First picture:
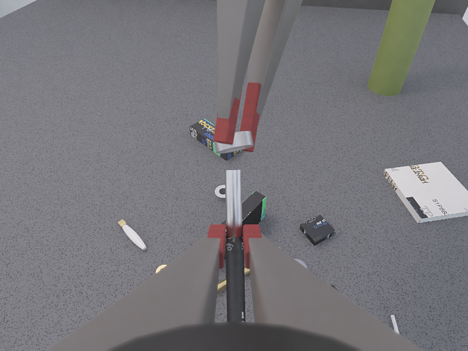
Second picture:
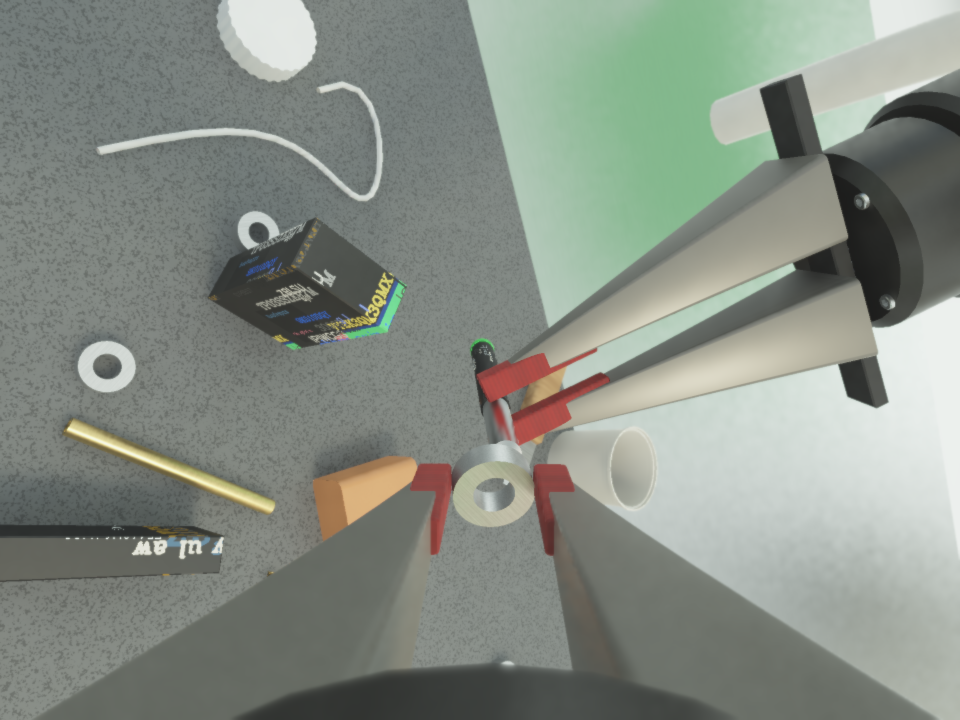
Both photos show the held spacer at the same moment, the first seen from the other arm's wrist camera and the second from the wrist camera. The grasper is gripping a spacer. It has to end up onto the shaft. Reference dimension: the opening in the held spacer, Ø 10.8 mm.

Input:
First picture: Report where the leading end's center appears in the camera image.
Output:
(234, 149)
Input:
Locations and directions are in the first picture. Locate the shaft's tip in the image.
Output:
(232, 170)
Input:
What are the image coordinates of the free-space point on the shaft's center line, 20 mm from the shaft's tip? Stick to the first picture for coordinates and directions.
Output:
(232, 132)
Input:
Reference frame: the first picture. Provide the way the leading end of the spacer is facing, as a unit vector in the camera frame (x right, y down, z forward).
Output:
[0.20, 0.98, -0.01]
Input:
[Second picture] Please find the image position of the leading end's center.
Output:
(490, 476)
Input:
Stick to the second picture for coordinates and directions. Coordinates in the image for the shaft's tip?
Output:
(506, 454)
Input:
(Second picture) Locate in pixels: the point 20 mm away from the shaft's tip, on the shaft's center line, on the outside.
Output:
(514, 488)
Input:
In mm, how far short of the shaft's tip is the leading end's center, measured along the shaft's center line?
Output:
11.2 mm
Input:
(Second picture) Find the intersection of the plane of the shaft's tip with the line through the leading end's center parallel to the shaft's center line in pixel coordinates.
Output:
(487, 458)
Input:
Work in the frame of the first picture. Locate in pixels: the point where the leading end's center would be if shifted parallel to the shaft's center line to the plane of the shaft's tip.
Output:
(235, 170)
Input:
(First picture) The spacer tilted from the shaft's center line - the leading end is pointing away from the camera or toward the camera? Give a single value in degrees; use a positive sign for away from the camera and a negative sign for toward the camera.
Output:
-2
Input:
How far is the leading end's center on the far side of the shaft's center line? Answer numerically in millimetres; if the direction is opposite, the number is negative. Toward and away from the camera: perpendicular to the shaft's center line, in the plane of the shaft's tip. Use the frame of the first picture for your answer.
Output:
5.1
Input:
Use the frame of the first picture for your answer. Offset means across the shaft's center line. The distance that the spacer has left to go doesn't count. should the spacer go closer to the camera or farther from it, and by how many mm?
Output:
closer to the camera, 5.1 mm
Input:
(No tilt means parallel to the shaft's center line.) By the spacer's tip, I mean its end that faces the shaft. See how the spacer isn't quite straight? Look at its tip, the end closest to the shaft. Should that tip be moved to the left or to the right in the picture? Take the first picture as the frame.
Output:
Left
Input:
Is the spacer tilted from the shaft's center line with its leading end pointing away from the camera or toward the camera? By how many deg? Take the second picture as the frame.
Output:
Toward, 11°
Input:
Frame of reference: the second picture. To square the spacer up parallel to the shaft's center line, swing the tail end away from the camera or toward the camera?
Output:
Toward
